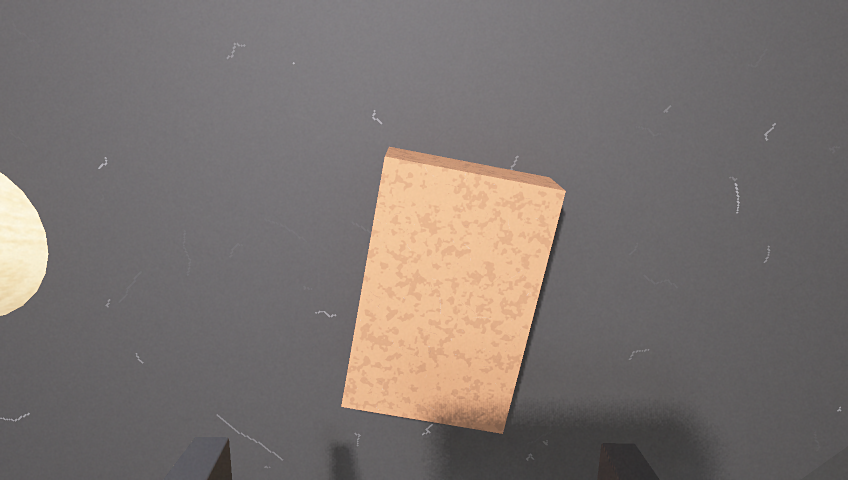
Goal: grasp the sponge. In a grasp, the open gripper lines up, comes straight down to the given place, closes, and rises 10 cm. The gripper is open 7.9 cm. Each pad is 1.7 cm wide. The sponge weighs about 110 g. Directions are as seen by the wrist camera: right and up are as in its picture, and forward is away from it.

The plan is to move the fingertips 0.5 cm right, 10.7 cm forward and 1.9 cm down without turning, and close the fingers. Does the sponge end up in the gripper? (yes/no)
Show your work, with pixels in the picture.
Open fingertips: [331, 414] and [532, 417]
Their height above the table: 0.7 cm
Way in: clear.
The fingers overlap it by 1.8 cm from their tips.
They meet a corner or a slope.
That's too steep for friction to hold.
Answer: no

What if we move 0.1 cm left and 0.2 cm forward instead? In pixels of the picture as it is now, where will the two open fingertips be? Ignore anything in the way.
[230, 468] and [590, 473]

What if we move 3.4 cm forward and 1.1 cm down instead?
[271, 462] and [561, 467]
